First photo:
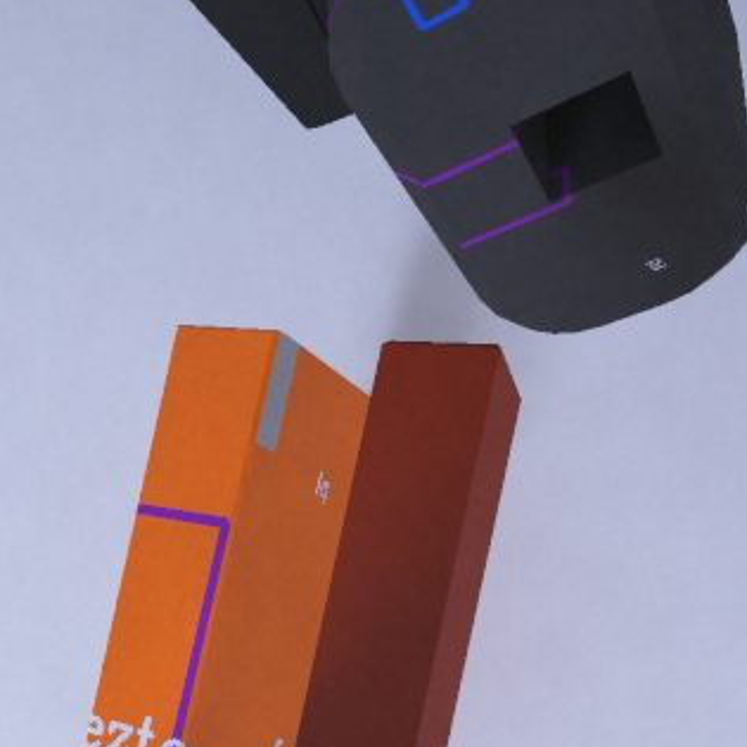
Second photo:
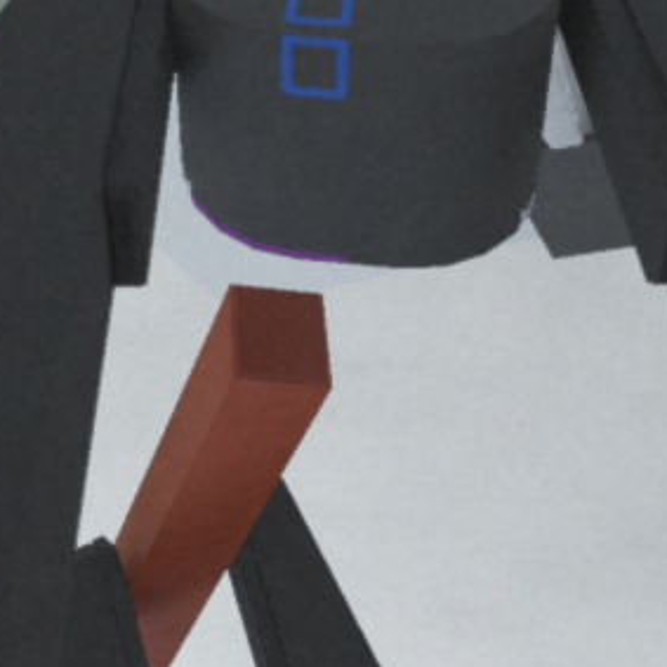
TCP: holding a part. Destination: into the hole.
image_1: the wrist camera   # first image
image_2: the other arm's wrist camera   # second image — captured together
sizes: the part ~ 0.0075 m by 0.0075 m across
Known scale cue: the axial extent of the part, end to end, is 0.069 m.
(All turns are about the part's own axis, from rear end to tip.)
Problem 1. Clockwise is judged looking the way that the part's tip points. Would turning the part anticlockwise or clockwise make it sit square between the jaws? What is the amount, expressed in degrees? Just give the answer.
clockwise, 22 degrees

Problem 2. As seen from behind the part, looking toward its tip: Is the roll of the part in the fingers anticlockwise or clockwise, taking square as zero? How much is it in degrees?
anticlockwise, 22 degrees

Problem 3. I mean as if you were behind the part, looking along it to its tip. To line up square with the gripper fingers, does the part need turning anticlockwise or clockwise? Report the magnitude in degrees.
clockwise, 22 degrees

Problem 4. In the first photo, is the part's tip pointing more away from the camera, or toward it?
away
